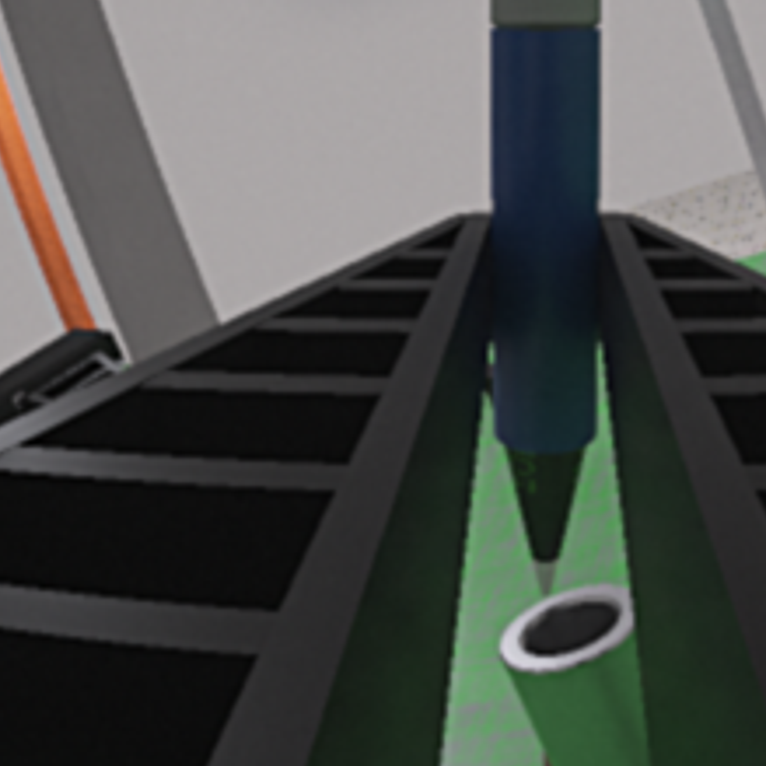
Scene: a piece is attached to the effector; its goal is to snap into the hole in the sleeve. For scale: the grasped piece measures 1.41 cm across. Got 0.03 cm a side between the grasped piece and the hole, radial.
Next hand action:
Tilt the piece's top 19° to the left and 7° further from the camera, pivoting on its bottom. Move the piece 2 mm to the right. Then guide it straight in.
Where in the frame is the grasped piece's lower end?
[545, 593]
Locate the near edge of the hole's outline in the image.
[579, 647]
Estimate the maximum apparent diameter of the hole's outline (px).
100
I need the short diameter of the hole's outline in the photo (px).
48
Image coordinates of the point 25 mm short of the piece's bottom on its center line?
[545, 438]
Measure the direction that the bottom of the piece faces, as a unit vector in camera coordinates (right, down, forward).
[0.00, 0.98, 0.19]
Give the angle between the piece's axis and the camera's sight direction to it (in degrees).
58
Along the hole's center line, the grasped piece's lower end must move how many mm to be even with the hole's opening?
6 mm
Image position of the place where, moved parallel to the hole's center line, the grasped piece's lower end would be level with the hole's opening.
[559, 627]
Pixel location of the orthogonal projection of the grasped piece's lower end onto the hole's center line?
[555, 591]
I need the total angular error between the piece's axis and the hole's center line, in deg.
20
